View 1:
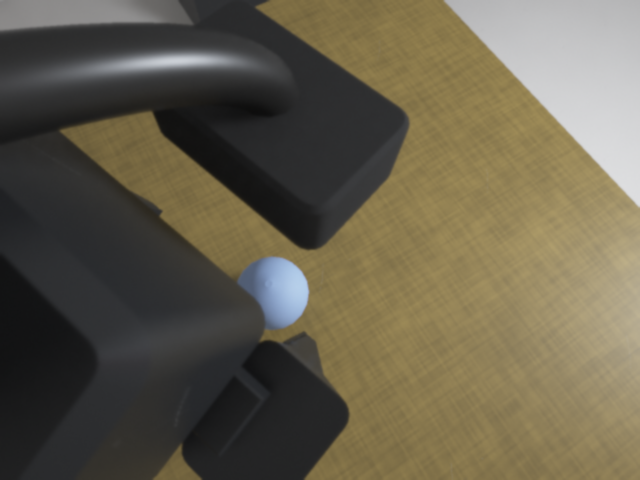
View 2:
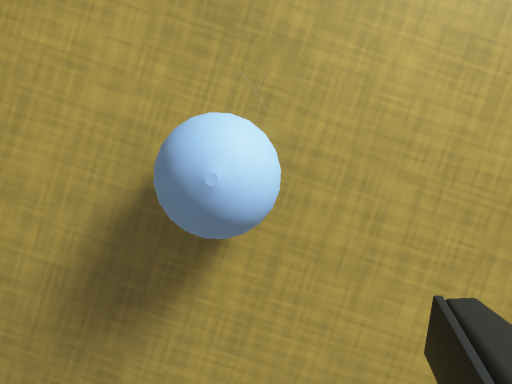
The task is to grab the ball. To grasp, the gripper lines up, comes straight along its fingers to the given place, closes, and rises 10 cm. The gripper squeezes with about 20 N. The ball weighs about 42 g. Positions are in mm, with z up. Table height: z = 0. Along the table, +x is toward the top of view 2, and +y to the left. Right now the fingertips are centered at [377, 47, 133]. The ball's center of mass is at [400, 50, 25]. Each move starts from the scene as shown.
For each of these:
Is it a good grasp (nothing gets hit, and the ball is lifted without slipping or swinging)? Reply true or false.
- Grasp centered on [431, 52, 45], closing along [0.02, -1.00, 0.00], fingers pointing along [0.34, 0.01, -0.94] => false
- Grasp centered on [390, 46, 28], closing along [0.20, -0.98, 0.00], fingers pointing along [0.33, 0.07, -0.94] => true
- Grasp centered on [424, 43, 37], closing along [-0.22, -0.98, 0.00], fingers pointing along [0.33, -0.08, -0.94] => false
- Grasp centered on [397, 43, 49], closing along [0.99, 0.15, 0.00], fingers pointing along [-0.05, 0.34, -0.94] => false
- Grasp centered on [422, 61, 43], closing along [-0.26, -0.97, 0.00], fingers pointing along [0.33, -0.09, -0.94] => false
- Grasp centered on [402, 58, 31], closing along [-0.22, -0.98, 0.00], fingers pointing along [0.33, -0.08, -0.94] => true
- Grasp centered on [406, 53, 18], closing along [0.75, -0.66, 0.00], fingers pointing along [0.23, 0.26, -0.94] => true
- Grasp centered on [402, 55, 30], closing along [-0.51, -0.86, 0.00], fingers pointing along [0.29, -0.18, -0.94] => true
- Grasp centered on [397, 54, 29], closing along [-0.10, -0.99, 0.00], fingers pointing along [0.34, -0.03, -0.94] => true
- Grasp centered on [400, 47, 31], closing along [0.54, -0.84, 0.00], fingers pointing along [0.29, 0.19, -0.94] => true
